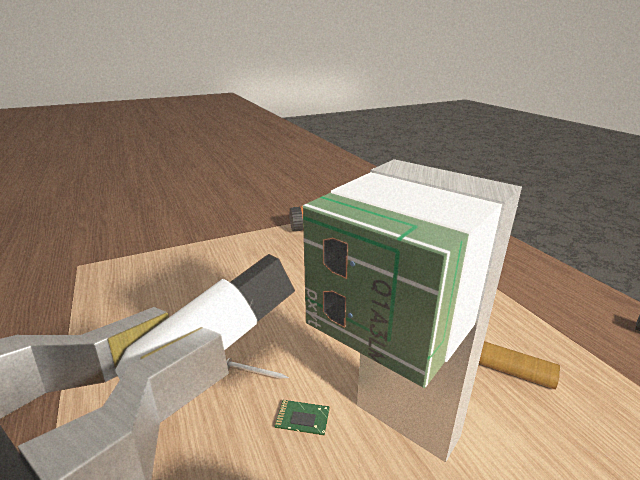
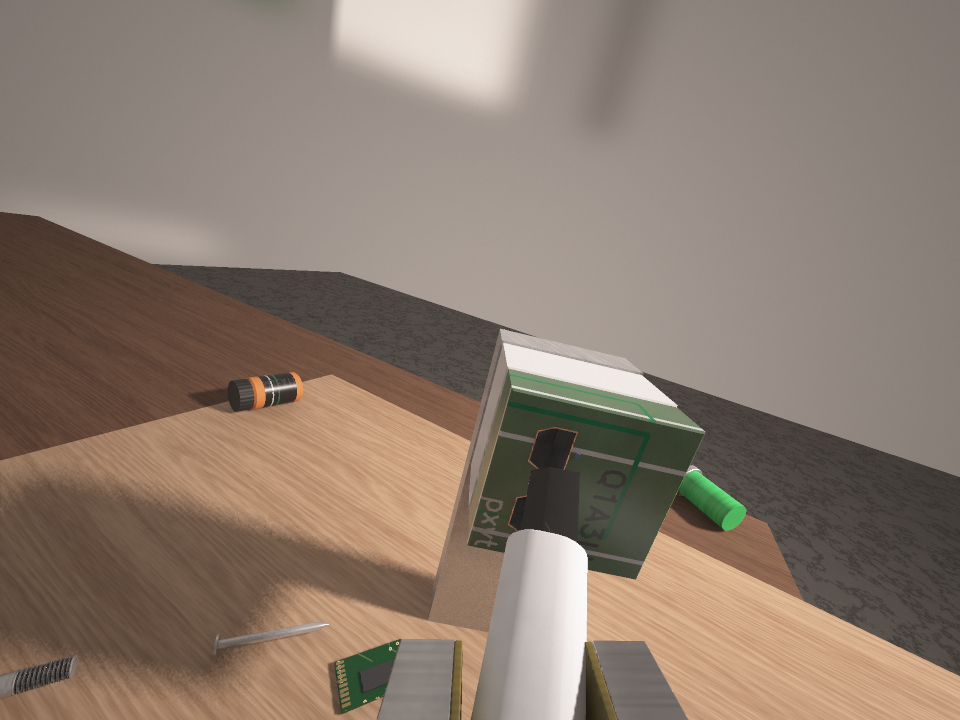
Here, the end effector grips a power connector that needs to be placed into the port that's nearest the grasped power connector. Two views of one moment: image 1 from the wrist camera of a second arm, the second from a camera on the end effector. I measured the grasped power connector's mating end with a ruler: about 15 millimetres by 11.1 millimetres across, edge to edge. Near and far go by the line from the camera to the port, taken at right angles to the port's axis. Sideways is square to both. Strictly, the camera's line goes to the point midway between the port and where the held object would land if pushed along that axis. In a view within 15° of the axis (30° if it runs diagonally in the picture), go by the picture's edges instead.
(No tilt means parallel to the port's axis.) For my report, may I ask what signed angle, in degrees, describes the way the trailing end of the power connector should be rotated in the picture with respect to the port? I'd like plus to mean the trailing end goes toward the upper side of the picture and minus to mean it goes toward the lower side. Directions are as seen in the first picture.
+6.2°
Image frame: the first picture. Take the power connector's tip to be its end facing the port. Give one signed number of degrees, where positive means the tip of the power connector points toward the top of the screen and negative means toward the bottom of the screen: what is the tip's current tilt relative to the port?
6.2
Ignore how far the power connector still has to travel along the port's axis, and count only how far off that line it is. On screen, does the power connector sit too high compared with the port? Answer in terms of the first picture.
Yes
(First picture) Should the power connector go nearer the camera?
Yes
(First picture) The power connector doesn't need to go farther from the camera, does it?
No, it doesn't.
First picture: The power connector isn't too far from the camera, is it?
Yes, it is.
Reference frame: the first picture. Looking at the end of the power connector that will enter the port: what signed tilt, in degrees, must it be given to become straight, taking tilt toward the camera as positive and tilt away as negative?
-19.2°
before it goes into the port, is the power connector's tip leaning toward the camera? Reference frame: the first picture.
yes
